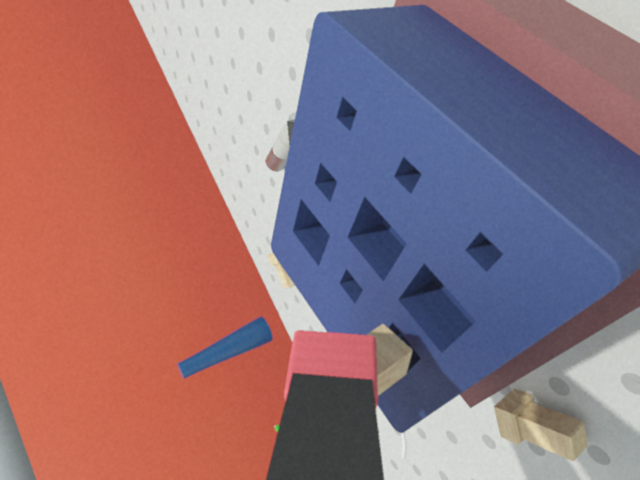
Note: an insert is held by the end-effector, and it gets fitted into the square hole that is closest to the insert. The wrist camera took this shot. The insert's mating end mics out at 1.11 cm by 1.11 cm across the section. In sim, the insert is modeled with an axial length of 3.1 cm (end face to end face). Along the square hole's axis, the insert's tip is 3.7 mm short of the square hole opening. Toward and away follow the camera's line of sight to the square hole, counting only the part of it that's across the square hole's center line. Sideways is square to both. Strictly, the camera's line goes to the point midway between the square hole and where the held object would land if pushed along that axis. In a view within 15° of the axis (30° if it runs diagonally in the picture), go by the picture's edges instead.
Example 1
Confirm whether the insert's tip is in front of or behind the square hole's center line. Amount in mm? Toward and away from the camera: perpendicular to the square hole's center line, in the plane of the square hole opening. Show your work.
Leading end at (396, 348), square hole at (398, 349)
Gap along the axis ≈ 3.7 mm
Pushed straight in, it lands at (405, 342)
Its miss has a component of 9.6 px toward the viewer
Scale that way ≈ 1.86 px/mm
Offset = 9.6 / 1.86 = 5.2 mm
Answer: In front, 5.2 mm
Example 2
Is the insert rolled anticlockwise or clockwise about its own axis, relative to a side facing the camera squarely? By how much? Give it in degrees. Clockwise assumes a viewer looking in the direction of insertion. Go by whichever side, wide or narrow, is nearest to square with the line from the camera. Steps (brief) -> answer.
Across its leading end, its midline runs from (383, 336) to (409, 360)
Square to the camera, that would run from (385, 333) to (406, 363)
So it's rolled about 24° anticlockwise
Answer: Anticlockwise, 24°
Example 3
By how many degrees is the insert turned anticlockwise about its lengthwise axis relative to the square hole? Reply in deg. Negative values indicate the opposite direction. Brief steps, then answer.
Across its leading end, its midline runs from (383, 336) to (409, 360)
Matched to the square hole, that would run from (384, 334) to (407, 362)
So it's rolled about 16° anticlockwise
Answer: 16
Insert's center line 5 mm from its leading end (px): (383, 357)
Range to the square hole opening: 12.6 cm
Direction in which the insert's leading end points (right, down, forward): [0.80, -0.37, 0.47]
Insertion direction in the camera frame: [0.81, -0.33, 0.48]
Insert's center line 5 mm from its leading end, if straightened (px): (383, 356)
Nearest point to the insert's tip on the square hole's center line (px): (389, 354)
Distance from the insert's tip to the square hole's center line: 5.2 mm
